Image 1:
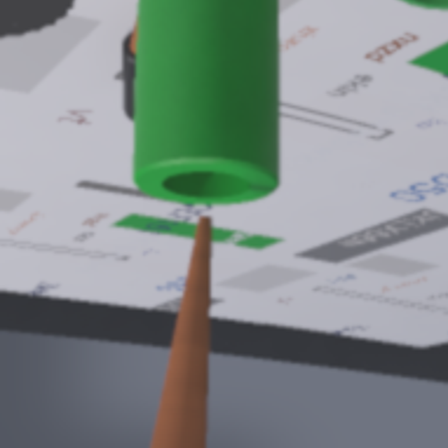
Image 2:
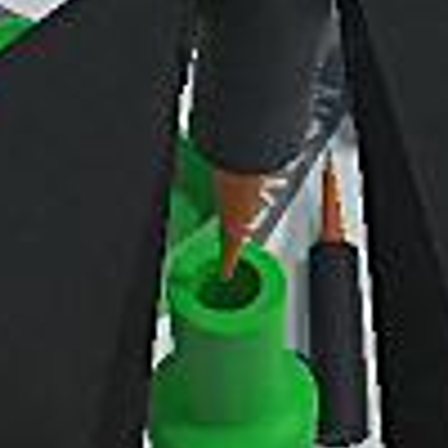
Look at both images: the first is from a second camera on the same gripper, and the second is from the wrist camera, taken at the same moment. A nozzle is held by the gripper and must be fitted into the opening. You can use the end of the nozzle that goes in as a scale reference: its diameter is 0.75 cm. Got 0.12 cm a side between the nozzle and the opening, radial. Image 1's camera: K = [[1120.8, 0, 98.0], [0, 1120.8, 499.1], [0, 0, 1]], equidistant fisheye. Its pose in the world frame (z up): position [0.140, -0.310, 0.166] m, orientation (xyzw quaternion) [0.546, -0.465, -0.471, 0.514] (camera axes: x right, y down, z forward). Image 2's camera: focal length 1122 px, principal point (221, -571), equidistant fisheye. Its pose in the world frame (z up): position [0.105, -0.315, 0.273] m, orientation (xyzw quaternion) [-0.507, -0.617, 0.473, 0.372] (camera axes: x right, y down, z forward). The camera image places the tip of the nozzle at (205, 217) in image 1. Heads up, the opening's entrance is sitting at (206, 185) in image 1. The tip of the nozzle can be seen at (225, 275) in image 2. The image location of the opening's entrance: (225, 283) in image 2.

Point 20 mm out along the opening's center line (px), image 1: (202, 361)
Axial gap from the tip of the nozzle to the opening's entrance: 4.1 mm
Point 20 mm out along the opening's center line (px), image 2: (223, 208)
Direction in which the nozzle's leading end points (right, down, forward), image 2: [-0.07, 0.95, 0.30]
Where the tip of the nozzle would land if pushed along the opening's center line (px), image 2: (225, 288)
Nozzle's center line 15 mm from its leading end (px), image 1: (190, 349)
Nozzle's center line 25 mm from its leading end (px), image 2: (240, 180)
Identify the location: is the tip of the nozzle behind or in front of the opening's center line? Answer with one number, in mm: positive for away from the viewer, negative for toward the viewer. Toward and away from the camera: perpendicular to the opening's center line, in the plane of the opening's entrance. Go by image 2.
-1.0
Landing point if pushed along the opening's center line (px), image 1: (206, 182)
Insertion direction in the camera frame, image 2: [0.02, 0.96, 0.28]
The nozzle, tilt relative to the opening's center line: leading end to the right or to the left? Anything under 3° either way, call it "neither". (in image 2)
Left
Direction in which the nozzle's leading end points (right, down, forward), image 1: [0.13, -0.99, 0.05]
